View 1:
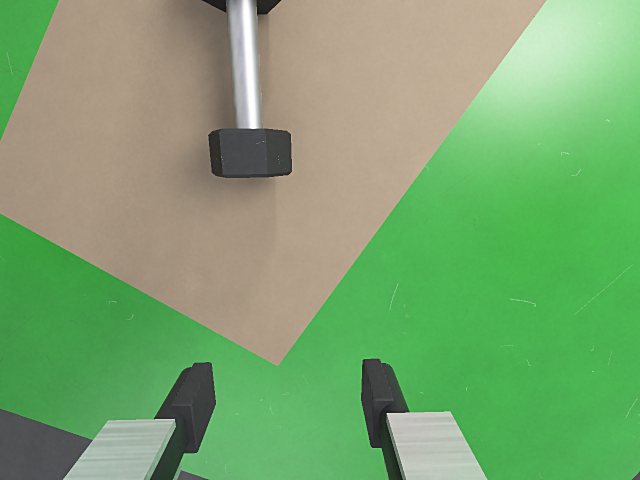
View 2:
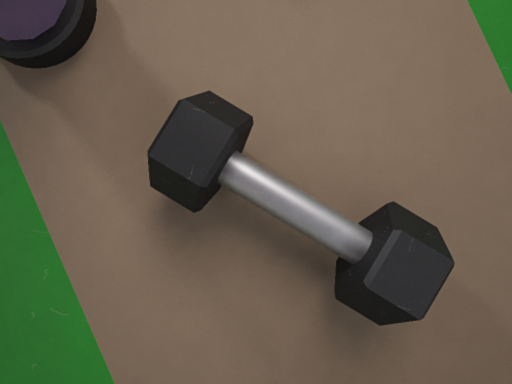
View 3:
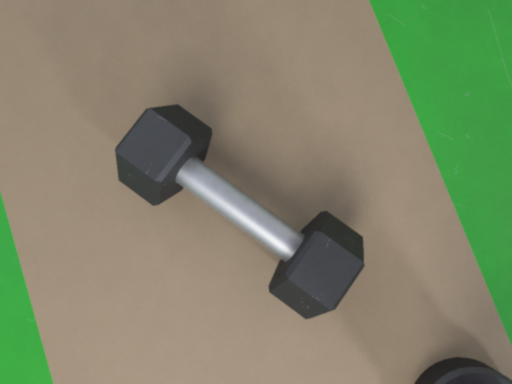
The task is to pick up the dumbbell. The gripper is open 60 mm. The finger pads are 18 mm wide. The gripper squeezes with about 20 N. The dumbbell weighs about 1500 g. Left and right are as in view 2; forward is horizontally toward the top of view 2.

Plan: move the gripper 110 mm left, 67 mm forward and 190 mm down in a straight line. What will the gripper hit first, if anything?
The dumbbell
